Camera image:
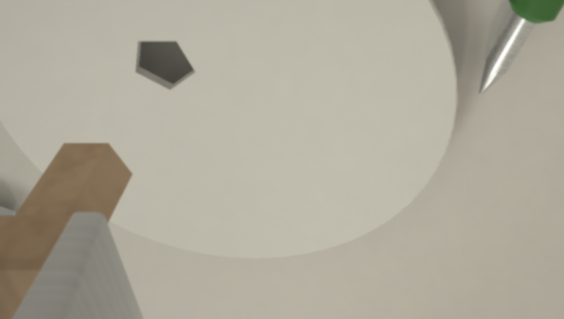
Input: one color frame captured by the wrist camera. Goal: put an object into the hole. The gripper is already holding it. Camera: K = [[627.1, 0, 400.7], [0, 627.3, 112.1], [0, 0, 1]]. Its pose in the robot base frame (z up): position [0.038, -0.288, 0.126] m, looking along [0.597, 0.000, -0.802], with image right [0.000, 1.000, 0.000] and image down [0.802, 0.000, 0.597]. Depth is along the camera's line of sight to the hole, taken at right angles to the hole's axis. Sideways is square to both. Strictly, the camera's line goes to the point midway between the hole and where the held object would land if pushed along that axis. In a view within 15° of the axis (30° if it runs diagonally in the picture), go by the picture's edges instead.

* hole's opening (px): (163, 63)
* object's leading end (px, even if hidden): (96, 162)
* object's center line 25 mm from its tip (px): (25, 282)
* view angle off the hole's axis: 38°
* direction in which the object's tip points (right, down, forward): [0.00, -0.60, 0.80]
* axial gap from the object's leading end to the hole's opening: 35 mm
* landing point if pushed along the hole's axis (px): (160, 54)

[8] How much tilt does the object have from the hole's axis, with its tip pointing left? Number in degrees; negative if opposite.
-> 0

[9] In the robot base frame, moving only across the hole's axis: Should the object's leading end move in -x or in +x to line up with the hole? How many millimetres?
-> +x, 2 mm

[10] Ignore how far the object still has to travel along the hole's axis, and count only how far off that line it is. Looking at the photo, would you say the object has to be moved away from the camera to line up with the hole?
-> Yes

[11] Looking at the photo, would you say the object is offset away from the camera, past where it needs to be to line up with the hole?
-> No

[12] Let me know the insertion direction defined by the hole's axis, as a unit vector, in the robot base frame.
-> [0.00, 0.00, -1.00]
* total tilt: 0°
